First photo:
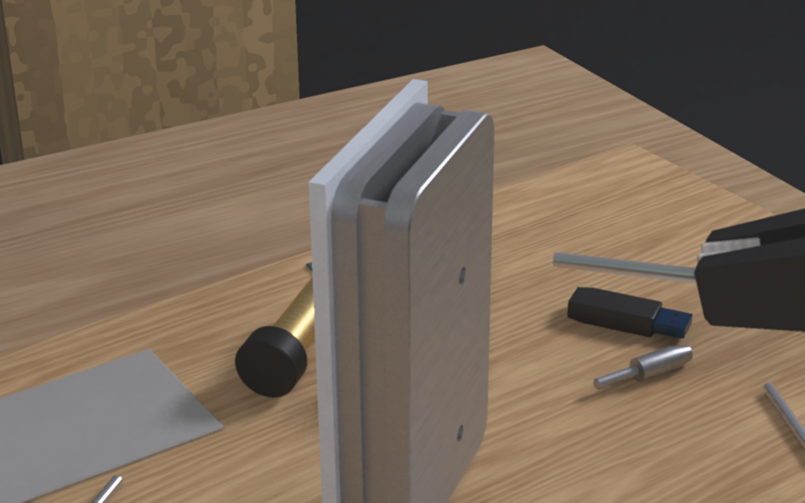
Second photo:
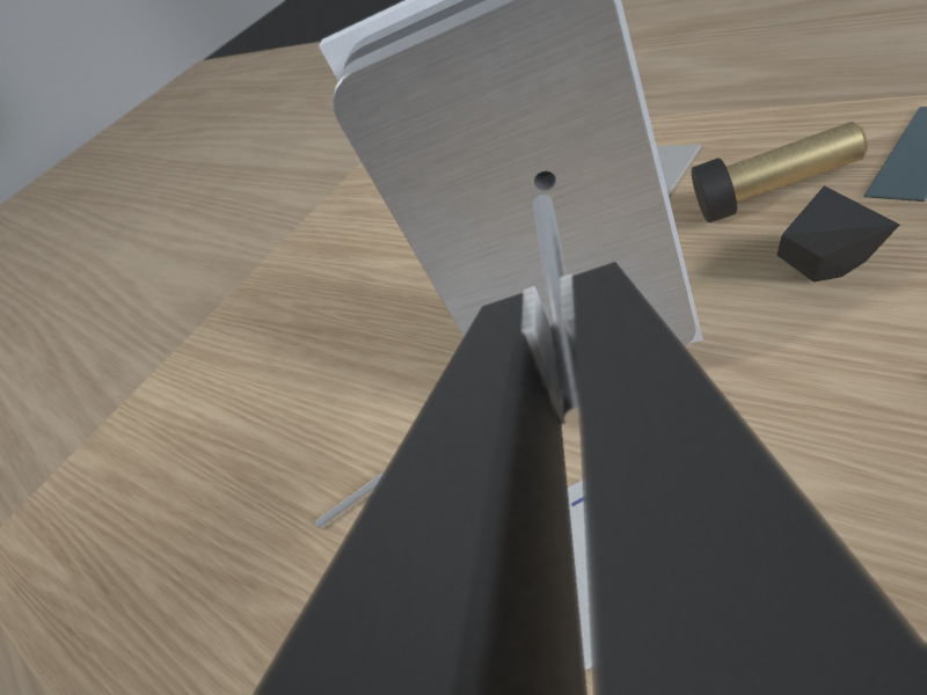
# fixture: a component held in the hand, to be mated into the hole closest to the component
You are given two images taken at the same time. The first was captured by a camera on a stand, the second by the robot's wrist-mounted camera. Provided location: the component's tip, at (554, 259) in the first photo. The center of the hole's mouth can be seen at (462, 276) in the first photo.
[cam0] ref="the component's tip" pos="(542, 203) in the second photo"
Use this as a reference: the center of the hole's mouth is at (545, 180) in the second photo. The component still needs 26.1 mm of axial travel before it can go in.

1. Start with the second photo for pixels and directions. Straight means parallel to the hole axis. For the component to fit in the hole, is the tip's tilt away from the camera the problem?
Yes
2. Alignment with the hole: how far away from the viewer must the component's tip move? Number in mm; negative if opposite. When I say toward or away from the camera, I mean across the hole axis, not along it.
10.1
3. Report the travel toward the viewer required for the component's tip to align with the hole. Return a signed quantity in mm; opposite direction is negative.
-10.1
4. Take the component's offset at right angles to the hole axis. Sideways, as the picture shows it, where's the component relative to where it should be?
Too far left
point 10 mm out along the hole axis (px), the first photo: (496, 282)
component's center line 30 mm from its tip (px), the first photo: (664, 272)
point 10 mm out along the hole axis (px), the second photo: (547, 202)
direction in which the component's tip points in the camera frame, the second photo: [0.01, -0.65, 0.76]
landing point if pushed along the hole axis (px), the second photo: (536, 144)
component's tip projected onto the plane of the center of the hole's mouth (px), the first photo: (464, 242)
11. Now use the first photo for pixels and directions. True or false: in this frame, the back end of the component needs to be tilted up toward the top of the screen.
False
